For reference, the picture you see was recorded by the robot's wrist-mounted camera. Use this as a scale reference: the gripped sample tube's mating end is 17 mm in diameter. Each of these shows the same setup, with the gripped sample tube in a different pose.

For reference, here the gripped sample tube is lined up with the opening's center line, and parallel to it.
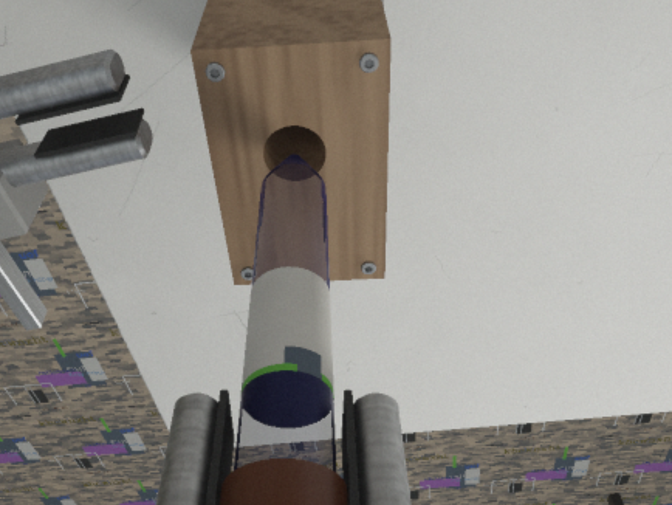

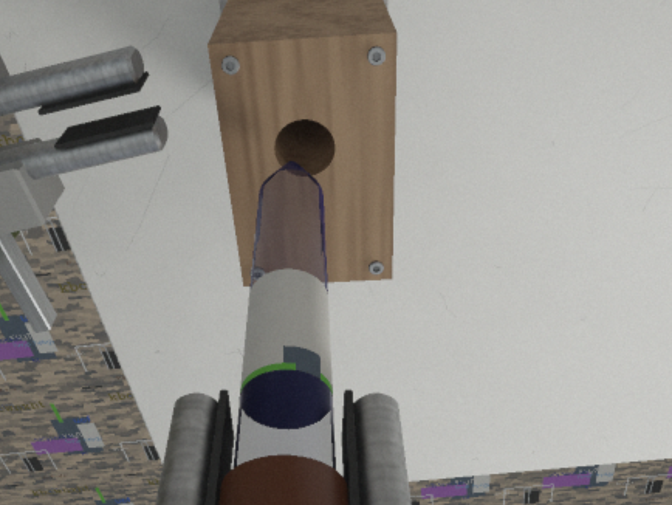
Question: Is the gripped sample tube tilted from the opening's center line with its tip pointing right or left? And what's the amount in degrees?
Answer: Left, 1°
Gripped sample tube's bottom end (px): (291, 168)
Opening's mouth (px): (304, 148)

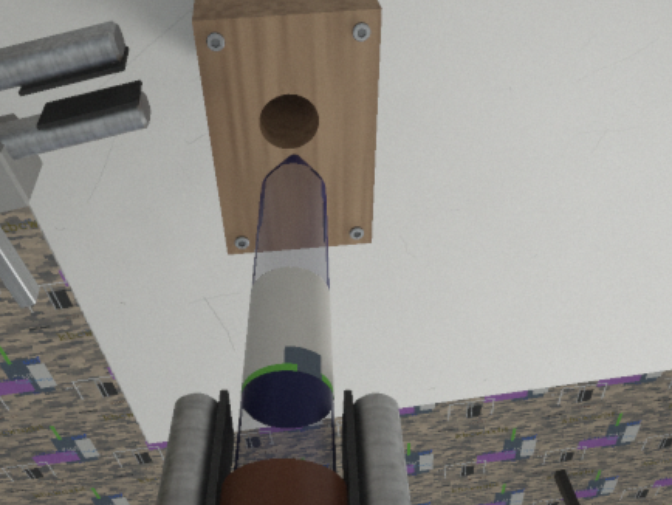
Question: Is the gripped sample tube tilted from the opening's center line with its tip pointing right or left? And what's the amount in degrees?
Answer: Right, 5°
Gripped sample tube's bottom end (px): (294, 160)
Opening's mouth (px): (289, 122)

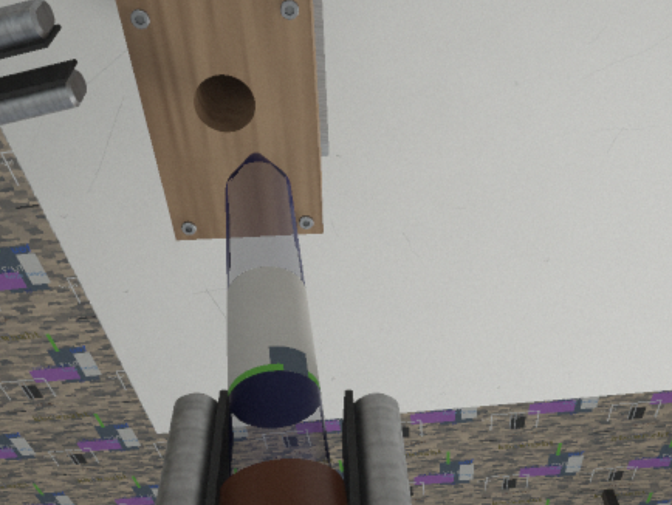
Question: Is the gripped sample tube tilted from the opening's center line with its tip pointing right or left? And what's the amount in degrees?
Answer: Left, 6°
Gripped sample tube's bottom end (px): (255, 159)
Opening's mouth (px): (224, 104)

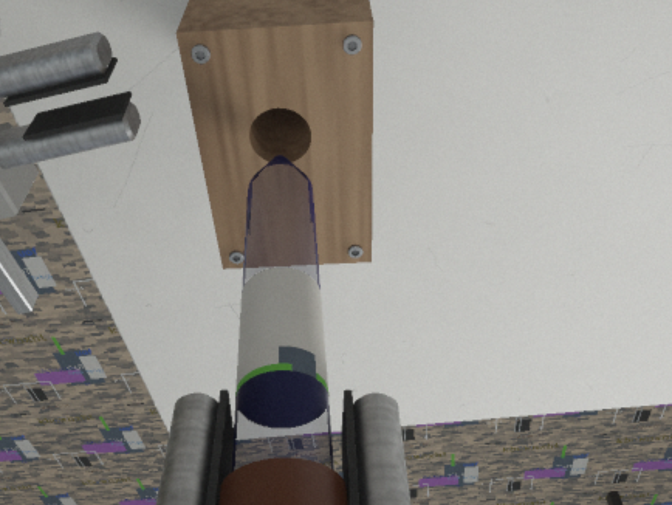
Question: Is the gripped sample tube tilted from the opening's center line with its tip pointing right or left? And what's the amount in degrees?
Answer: Left, 2°
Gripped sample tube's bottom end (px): (280, 161)
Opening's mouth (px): (280, 136)

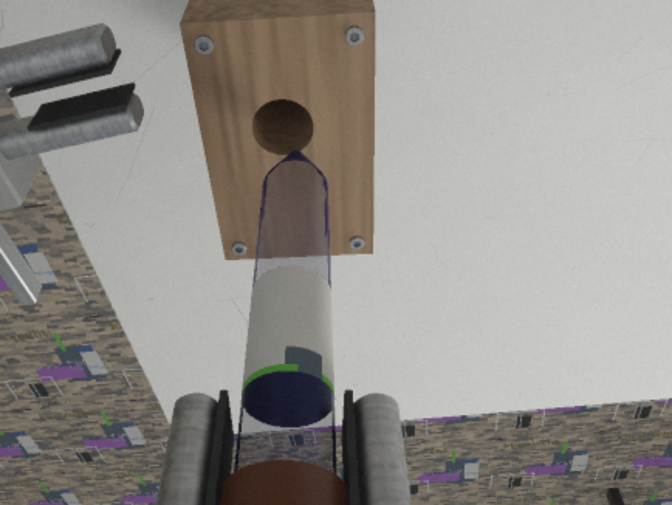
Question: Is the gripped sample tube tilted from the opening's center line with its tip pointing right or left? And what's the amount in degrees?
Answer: 0°
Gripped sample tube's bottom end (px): (296, 157)
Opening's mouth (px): (282, 128)
